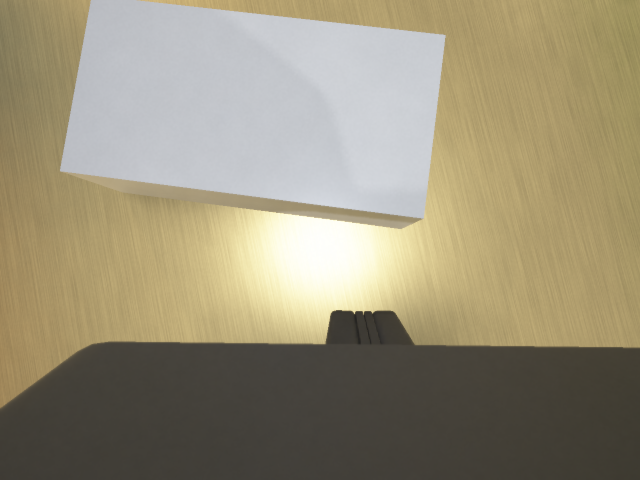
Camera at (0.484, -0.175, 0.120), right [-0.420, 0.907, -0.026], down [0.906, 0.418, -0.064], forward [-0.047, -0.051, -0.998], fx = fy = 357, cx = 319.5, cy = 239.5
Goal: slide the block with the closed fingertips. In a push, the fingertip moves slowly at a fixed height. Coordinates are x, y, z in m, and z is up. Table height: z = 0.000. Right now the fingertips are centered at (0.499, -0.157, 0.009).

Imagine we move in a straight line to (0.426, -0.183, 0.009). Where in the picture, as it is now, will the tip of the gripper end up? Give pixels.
(381, 85)

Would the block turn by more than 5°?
Yes.
